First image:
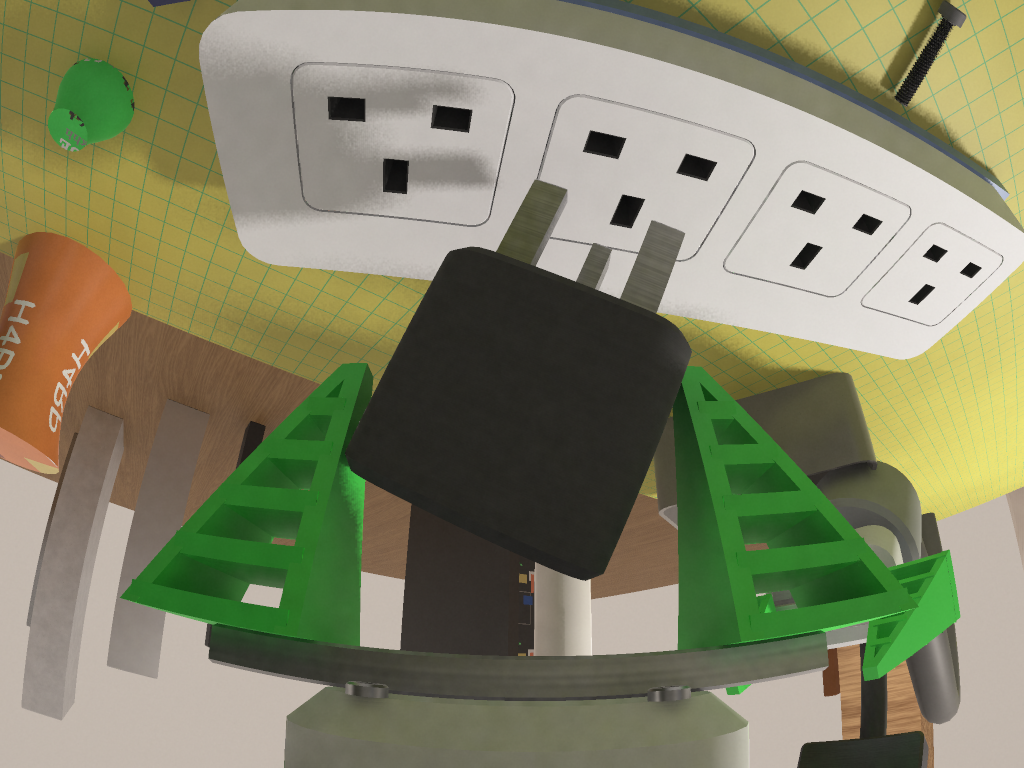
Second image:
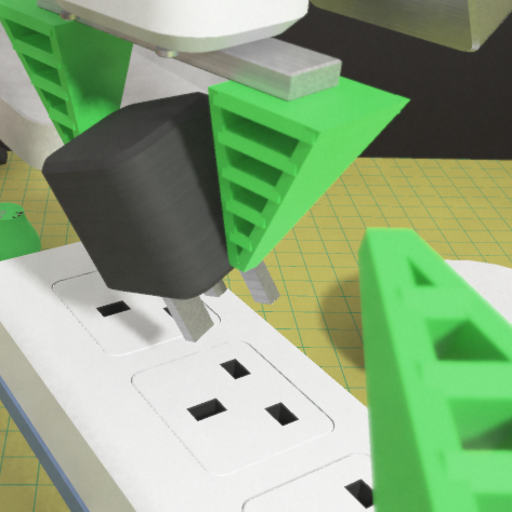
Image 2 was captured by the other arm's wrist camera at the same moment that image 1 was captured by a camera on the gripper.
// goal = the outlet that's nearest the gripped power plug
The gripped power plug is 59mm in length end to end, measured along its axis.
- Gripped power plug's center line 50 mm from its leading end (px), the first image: (496, 476)
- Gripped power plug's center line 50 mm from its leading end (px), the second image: (136, 159)
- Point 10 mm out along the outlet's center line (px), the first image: (644, 216)
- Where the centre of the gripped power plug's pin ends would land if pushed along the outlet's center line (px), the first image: (595, 172)
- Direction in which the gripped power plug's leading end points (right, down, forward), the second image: [0.45, 0.82, 0.35]
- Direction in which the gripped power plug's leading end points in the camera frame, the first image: [0.41, -0.89, 0.21]
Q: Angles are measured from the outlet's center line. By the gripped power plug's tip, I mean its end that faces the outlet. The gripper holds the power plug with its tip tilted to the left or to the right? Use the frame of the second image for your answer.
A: The tip is tilted to the right.
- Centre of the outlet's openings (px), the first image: (637, 188)
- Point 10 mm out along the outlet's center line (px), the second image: (232, 372)
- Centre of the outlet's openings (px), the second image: (229, 401)
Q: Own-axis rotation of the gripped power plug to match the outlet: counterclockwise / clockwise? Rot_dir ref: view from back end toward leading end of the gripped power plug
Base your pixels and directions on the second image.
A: Clockwise
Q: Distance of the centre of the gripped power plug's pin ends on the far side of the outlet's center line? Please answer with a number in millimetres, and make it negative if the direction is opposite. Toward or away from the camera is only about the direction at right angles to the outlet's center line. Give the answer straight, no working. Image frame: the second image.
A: 9.7
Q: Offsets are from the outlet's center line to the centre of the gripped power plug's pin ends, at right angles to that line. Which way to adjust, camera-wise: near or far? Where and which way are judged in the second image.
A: Near.
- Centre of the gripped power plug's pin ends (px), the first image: (604, 235)
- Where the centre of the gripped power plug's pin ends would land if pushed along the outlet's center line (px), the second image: (213, 377)
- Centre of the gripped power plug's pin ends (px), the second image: (219, 317)
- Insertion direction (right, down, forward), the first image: [0.02, -0.85, 0.52]
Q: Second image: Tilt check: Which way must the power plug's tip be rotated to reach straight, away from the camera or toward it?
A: The tip must be rotated 3.7° away from the camera.
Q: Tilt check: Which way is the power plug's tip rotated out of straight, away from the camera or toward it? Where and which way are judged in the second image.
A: The tip is rotated 3.7° toward the camera.
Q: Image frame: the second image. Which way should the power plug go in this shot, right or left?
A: It should go right.
